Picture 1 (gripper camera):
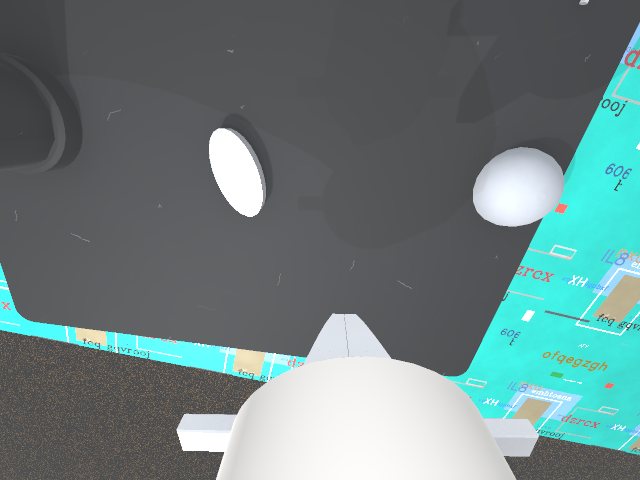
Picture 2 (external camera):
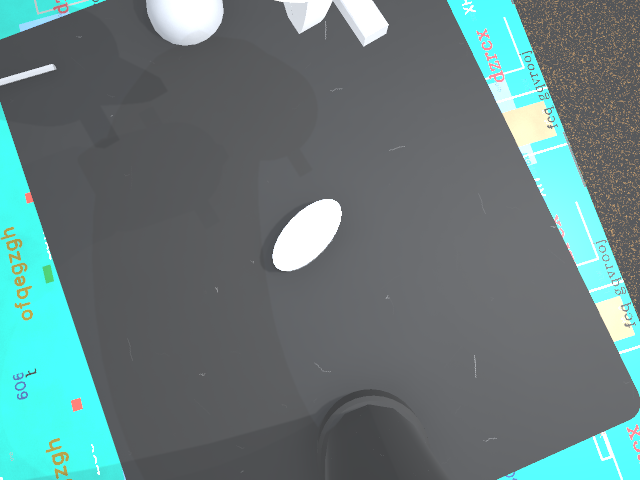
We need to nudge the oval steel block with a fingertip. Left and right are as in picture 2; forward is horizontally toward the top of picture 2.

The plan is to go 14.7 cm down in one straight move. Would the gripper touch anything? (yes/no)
yes
